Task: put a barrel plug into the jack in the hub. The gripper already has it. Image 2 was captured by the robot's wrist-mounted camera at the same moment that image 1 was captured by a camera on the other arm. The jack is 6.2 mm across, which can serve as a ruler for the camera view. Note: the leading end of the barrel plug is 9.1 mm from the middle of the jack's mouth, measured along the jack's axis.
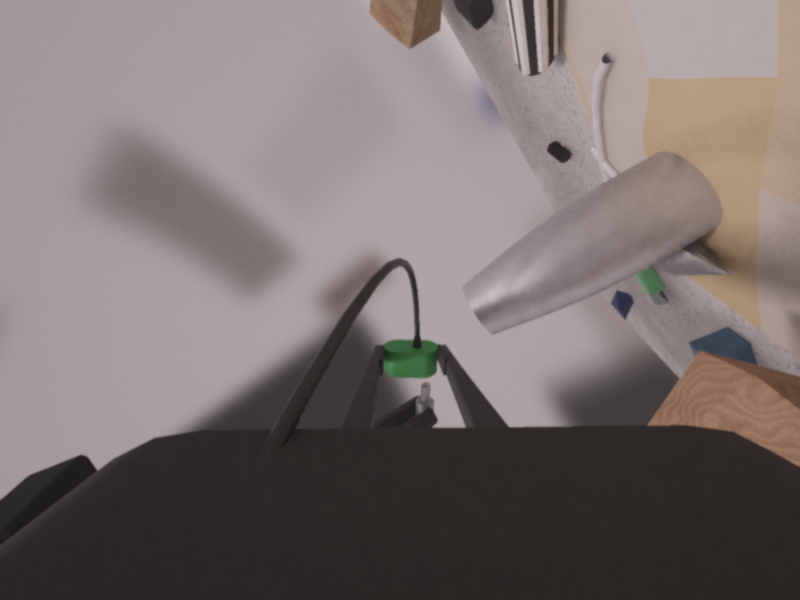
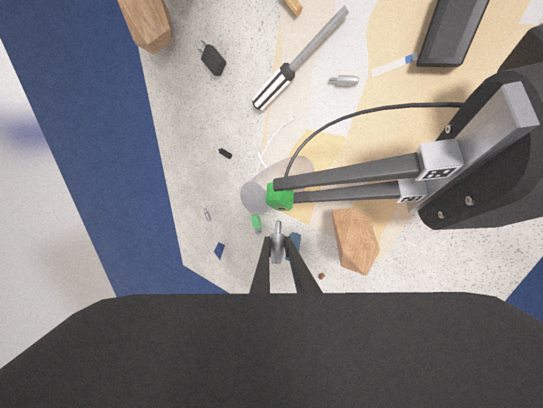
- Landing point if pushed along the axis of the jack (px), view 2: [279, 210]

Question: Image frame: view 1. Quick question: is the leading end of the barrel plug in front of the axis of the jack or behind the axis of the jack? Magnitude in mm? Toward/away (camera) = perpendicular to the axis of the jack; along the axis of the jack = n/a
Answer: Behind, 4.1 mm

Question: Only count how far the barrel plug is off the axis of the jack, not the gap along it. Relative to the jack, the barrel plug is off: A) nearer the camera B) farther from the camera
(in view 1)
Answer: B
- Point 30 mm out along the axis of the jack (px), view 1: [416, 418]
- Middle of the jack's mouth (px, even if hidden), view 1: [416, 373]

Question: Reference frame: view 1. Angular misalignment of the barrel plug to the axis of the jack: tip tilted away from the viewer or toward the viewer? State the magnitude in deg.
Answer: Away, 2 deg

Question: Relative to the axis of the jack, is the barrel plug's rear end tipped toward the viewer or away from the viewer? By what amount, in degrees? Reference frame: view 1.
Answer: Toward, 2 deg
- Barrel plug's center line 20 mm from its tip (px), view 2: [277, 245]
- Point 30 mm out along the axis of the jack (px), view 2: [278, 246]
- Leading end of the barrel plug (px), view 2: [278, 220]

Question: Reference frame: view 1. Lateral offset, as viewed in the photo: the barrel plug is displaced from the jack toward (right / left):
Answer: Right

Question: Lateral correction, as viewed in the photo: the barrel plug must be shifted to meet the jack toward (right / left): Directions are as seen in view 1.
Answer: Left
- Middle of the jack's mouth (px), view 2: [281, 208]
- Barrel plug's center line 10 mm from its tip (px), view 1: [425, 399]
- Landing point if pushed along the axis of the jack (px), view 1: [426, 369]

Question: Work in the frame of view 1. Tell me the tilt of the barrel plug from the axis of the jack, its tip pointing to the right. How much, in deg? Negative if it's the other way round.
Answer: 1
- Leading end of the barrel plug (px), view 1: [425, 383]

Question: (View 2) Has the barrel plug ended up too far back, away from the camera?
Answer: Yes

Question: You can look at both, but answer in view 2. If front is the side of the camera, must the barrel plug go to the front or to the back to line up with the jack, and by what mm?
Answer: To the front, 6.3 mm.
